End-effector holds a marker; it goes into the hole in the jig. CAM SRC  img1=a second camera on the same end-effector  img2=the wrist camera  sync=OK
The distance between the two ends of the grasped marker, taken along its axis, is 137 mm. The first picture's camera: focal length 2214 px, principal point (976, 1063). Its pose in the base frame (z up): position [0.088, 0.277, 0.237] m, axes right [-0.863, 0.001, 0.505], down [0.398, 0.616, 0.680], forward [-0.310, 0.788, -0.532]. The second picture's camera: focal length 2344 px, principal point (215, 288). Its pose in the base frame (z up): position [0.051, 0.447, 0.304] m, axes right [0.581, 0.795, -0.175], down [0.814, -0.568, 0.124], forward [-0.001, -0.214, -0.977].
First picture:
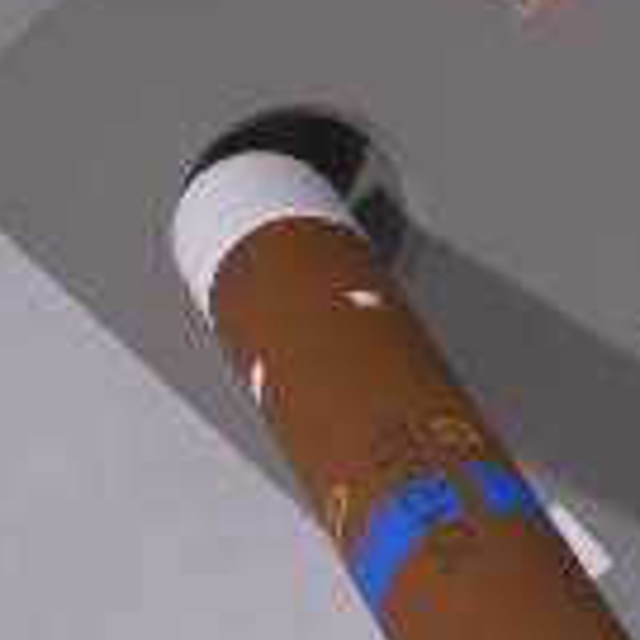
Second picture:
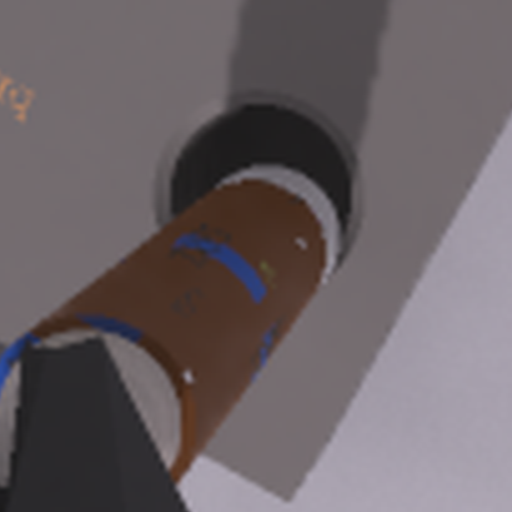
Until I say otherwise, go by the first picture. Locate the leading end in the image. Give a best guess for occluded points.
(258, 231)

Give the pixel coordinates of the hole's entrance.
(304, 230)

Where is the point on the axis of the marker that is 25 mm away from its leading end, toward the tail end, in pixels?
(336, 361)

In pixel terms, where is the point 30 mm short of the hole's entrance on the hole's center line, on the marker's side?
(417, 386)

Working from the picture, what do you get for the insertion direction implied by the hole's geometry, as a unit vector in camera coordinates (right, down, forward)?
[-0.50, -0.68, 0.53]

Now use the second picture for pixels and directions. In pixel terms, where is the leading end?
(269, 235)

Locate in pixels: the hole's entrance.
(258, 196)

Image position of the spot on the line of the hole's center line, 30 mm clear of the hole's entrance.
(213, 220)

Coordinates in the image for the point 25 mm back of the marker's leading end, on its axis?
(236, 269)

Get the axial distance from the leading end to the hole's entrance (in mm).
0

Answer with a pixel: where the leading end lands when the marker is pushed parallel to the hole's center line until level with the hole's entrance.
(270, 234)

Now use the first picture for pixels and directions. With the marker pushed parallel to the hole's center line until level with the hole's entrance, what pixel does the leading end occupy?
(256, 229)

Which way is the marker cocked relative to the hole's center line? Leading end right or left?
Right

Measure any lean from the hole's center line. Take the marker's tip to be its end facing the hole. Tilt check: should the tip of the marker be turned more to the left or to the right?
left

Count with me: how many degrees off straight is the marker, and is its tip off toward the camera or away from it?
2 degrees, away from the camera.

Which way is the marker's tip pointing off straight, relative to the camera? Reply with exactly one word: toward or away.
away

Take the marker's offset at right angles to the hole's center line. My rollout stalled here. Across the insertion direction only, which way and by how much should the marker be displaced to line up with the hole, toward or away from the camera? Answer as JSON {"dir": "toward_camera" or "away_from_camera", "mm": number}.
{"dir": "away_from_camera", "mm": 3}
